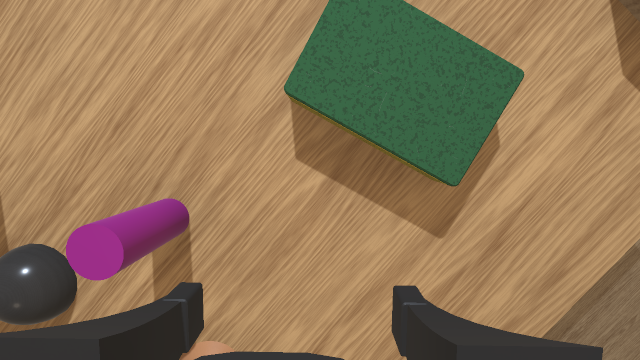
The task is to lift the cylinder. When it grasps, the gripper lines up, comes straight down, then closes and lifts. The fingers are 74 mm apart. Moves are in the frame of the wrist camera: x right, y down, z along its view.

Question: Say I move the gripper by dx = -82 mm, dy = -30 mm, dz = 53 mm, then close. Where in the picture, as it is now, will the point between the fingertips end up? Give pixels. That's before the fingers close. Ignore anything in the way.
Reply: (157, 216)

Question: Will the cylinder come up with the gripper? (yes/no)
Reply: yes

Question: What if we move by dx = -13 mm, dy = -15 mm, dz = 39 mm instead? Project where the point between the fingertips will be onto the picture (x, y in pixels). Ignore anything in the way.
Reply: (277, 248)
